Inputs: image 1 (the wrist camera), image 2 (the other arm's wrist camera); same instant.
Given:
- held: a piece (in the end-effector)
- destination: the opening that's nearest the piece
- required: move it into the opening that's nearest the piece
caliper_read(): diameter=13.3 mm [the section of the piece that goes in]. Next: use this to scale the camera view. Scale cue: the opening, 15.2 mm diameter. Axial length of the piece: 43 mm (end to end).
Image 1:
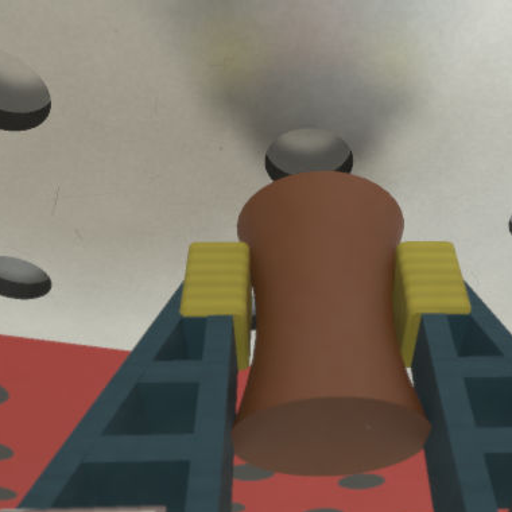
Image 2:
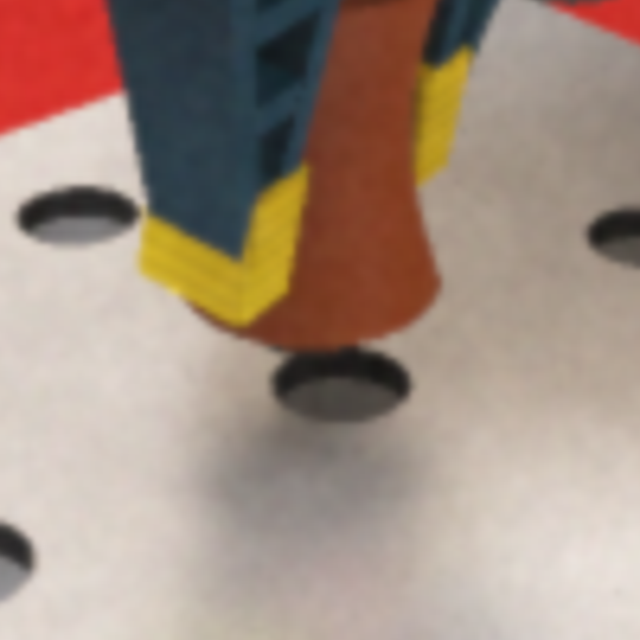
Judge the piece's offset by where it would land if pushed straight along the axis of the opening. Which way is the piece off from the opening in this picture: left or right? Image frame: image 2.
left
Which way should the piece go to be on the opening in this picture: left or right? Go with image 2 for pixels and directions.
right
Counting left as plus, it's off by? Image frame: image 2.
3.3 mm
